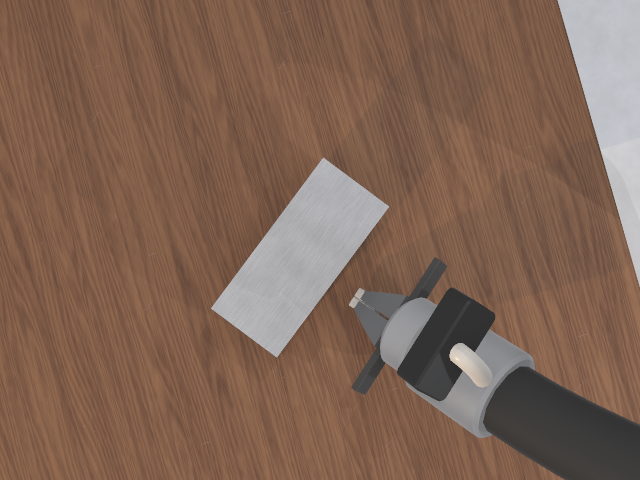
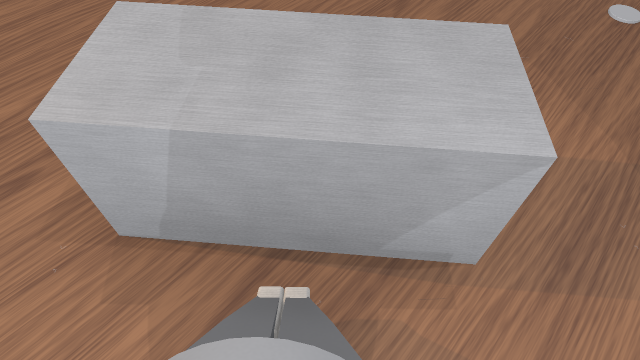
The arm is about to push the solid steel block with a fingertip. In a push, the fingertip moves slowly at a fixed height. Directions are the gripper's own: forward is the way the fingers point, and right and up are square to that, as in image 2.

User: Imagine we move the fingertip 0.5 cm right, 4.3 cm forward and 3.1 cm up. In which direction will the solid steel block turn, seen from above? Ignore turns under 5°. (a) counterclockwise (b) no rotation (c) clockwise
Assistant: b

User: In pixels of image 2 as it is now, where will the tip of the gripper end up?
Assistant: [304, 175]
